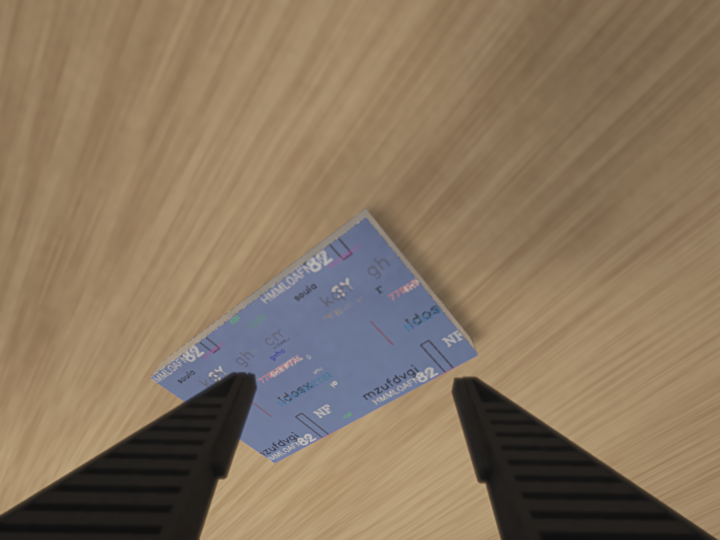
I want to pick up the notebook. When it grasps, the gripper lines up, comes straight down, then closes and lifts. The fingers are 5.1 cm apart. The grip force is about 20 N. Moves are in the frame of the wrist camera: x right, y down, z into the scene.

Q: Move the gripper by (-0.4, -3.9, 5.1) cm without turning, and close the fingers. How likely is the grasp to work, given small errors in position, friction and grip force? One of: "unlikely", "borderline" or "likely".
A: unlikely

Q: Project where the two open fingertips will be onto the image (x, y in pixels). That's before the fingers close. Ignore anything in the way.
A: (284, 244) and (410, 246)

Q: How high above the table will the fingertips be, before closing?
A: 0.5 cm
